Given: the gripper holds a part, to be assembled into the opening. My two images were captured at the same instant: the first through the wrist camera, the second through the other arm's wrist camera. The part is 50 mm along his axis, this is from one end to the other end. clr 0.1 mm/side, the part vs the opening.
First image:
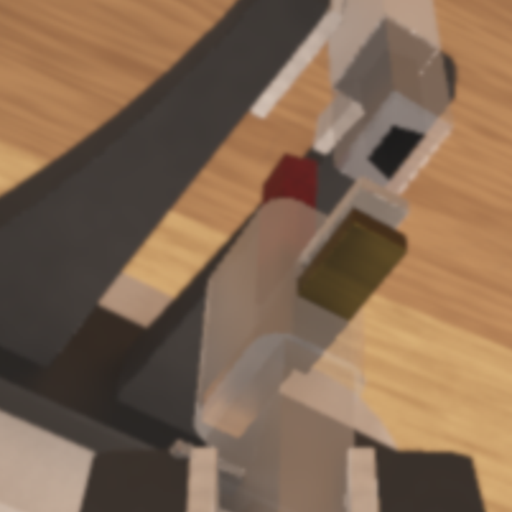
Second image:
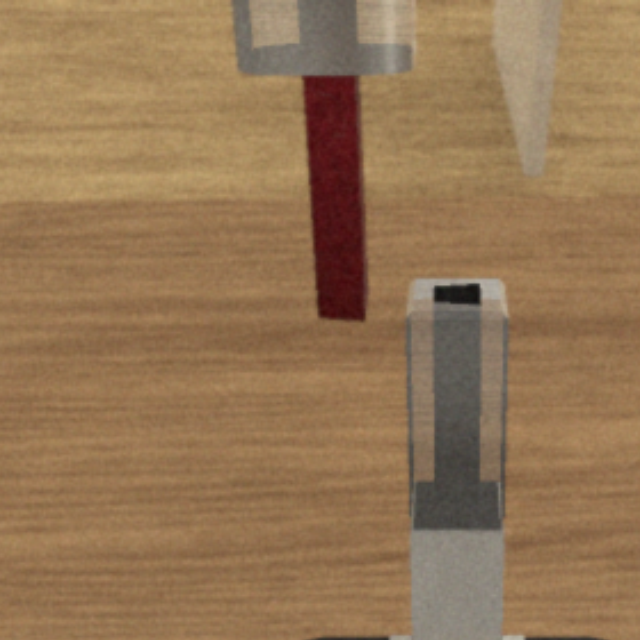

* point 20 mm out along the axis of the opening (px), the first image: (410, 302)
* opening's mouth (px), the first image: (394, 150)
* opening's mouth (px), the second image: (457, 294)

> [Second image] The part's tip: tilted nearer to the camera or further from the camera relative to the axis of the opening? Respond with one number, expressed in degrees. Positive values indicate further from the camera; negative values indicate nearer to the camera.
2

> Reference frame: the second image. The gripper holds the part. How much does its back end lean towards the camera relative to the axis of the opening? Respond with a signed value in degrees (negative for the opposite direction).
2
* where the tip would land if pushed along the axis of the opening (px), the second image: (344, 322)
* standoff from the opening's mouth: 0.7 mm

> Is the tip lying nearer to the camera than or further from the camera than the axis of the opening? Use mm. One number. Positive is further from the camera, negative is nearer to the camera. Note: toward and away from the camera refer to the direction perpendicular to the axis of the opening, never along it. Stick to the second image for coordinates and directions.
-5.7

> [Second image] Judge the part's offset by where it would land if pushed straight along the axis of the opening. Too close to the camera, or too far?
Too close.
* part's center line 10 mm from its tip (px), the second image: (333, 109)
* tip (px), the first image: (287, 174)
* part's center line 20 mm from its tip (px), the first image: (281, 335)
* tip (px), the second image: (343, 309)
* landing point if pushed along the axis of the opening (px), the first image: (287, 169)
